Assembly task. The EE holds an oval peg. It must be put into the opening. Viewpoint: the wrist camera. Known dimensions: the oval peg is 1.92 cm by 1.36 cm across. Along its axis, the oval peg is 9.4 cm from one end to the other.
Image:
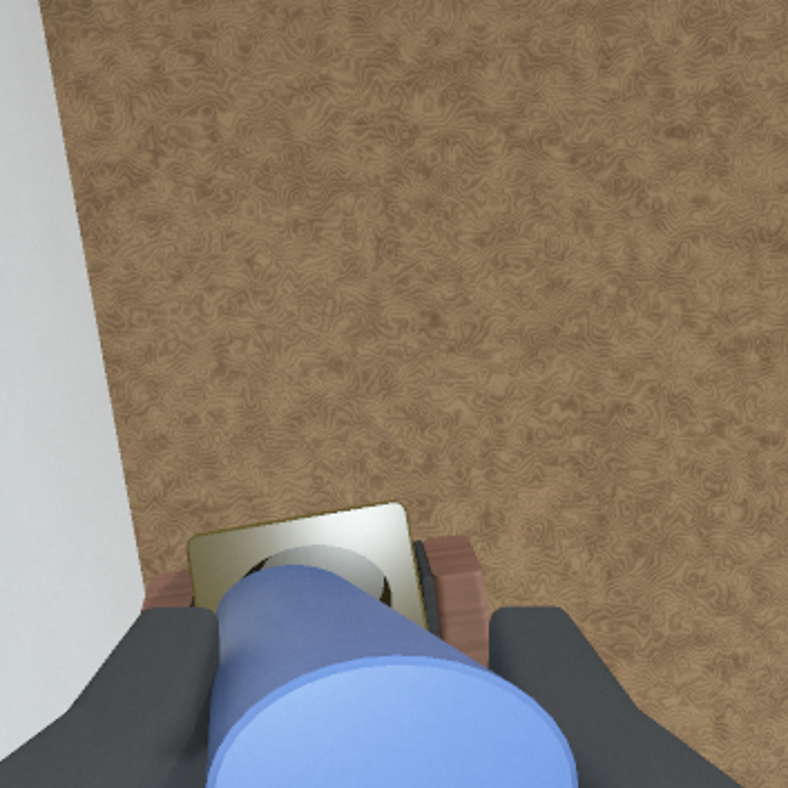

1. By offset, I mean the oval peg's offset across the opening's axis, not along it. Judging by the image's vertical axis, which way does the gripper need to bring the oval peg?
Up

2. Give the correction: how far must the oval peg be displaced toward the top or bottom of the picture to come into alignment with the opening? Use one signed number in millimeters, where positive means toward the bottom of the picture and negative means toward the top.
-1 mm

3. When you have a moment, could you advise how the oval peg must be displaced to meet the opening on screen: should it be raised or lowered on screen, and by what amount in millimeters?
Raised, 1 mm

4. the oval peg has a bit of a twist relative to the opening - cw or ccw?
cw

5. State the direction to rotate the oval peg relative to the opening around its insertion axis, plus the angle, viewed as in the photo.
counterclockwise, 10°

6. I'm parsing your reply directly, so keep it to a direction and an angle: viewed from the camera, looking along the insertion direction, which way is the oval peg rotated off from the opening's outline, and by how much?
clockwise 10°

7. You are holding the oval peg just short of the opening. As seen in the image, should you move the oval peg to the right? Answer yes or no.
Yes

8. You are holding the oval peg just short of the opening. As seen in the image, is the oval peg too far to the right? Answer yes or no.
No

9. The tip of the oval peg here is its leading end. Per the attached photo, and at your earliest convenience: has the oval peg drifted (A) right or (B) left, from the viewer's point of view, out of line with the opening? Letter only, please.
B

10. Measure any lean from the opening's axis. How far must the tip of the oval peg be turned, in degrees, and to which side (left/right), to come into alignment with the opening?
6 degrees, right
